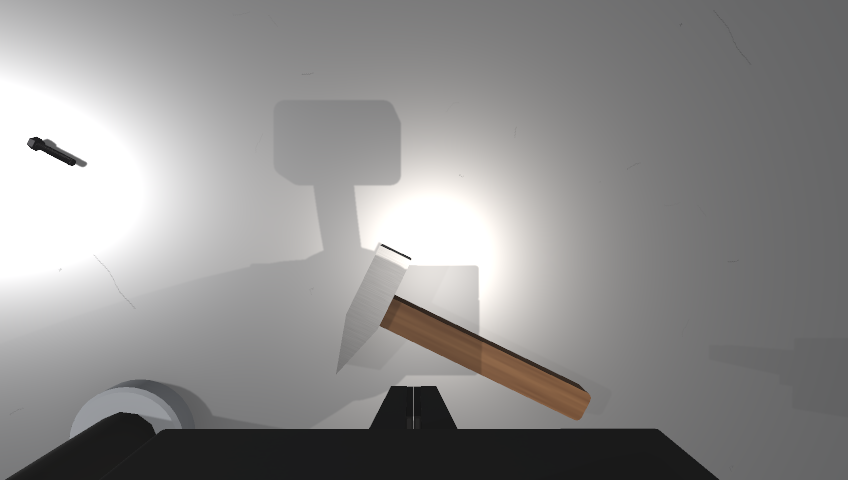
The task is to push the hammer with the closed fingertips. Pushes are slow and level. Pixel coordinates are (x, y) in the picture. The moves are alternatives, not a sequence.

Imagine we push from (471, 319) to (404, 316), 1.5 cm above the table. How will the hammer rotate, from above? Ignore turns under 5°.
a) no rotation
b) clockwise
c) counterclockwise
b

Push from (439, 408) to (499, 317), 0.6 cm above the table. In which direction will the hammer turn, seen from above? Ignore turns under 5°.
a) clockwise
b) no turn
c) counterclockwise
c

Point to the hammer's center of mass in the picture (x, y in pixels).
(384, 304)

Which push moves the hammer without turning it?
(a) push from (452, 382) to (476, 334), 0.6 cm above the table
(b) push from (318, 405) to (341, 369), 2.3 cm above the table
(b)

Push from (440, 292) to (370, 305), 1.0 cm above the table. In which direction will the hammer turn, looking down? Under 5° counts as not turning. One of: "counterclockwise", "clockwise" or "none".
none

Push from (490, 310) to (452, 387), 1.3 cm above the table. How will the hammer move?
It slides, and turns clockwise by about 35° (seen from above).
